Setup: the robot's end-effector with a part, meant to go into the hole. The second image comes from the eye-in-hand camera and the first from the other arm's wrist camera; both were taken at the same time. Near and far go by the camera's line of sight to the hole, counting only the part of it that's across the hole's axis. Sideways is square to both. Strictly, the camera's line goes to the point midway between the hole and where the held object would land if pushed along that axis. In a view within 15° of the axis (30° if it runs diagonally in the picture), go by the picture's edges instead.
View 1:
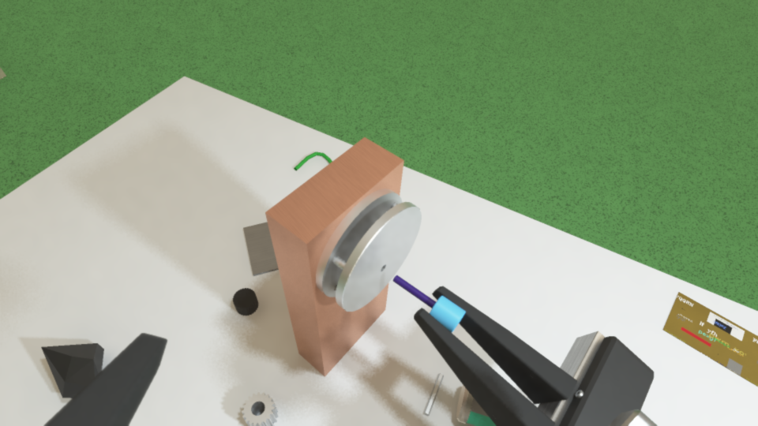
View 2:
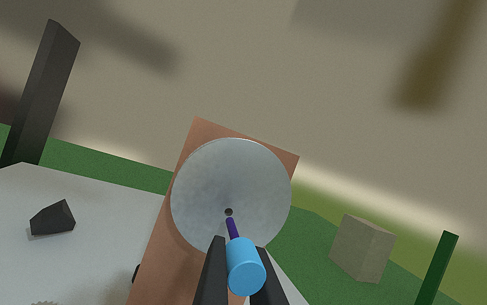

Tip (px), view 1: (394, 277)
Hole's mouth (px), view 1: (383, 268)
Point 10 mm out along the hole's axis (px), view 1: (395, 277)
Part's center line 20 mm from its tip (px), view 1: (420, 296)
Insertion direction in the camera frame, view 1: [-0.77, -0.51, 0.38]
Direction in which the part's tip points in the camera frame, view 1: [-0.80, -0.52, 0.30]
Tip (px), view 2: (229, 220)
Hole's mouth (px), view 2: (228, 212)
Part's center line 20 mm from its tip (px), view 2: (235, 239)
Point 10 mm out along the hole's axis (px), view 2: (230, 218)
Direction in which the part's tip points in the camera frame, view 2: [-0.21, -0.17, 0.96]
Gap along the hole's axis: 9.4 mm
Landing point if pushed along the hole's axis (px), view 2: (227, 214)
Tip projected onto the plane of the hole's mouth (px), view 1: (383, 269)

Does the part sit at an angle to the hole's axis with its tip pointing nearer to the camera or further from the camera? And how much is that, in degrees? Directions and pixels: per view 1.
5° nearer

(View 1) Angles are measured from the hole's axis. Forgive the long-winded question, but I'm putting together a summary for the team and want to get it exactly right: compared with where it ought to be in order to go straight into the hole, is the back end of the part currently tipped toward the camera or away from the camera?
Away

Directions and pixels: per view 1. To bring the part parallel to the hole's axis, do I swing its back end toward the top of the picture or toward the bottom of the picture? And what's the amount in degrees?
1° down

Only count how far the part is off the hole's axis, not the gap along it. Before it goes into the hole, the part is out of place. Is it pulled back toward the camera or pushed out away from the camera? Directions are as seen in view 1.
Pushed out

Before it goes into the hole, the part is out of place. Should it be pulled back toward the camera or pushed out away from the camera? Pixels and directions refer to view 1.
Pulled back

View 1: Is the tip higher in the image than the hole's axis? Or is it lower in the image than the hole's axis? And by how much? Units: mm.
0.8 mm lower
